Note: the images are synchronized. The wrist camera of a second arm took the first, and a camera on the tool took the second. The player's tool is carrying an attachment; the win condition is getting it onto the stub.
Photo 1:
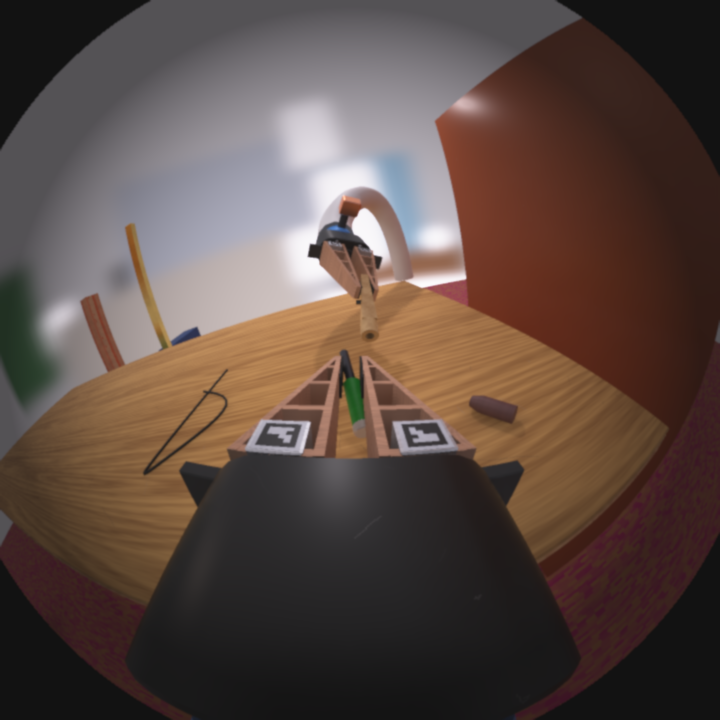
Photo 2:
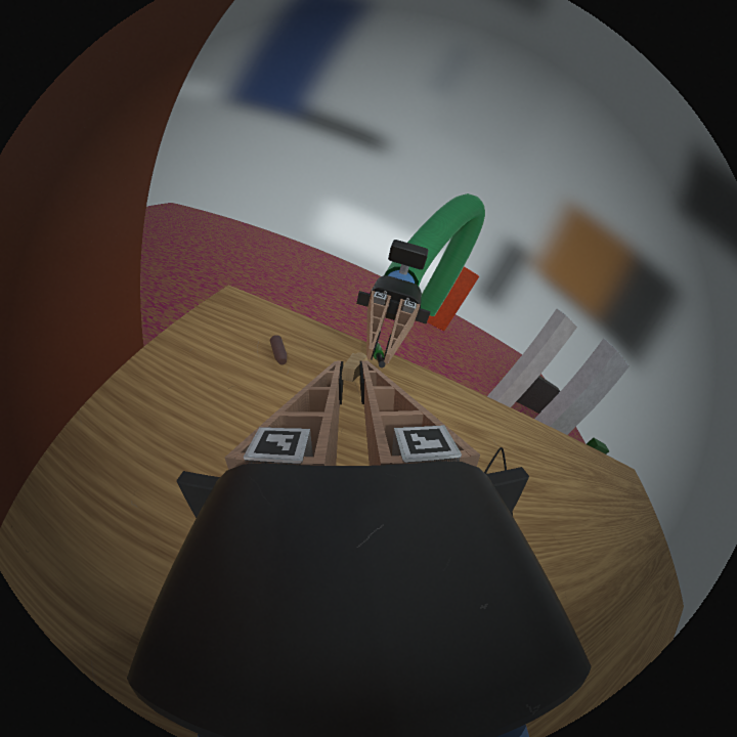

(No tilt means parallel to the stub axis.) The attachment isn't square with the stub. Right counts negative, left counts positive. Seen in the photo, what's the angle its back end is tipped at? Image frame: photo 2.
3°
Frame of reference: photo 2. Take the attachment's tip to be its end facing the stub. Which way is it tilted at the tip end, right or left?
right
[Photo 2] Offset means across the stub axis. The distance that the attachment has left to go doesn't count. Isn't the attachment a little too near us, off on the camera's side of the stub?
Yes
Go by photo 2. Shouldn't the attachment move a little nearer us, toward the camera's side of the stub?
No
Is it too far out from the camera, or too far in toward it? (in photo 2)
Too far in toward the camera, 14 mm.
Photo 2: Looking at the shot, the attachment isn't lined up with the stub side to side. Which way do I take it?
Right
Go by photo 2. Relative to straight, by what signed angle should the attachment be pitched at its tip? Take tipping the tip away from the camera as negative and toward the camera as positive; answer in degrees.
+13°
